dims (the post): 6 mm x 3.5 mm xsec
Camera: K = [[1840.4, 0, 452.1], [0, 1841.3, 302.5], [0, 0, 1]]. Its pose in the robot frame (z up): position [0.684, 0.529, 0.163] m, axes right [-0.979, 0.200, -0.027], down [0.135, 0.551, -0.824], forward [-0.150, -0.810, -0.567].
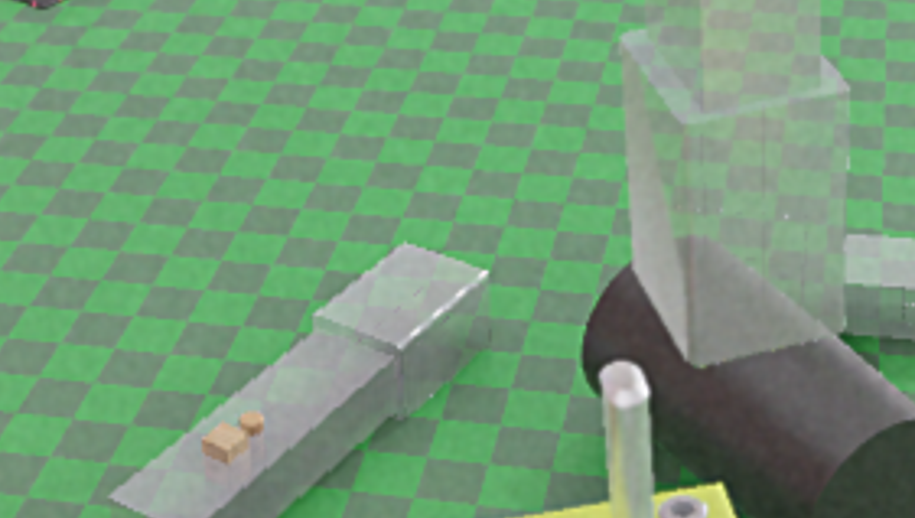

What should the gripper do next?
Turn the held part 6° clockwise, as seen from its back end. Move the held part 9.8 mm to the left. Then slide it straight on.
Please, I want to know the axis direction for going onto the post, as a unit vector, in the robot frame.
[-0.08, 0.01, -1.00]
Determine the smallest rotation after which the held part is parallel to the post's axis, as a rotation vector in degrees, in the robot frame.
[0, 0, 0]
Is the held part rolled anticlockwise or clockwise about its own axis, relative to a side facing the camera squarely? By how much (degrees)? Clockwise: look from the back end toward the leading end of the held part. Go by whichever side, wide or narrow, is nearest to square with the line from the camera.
20° anticlockwise
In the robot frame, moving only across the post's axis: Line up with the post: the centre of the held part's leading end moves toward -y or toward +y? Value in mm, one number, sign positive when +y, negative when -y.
-2.6
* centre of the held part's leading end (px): (735, 300)
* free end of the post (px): (623, 376)
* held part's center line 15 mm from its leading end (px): (732, 146)
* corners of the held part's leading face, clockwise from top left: (630, 267), (775, 235), (848, 335), (691, 371)
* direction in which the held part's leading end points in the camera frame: [0.11, 0.81, 0.57]
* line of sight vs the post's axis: 52°
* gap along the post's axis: 7.6 mm
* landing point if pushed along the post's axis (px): (737, 370)
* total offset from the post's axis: 9.8 mm
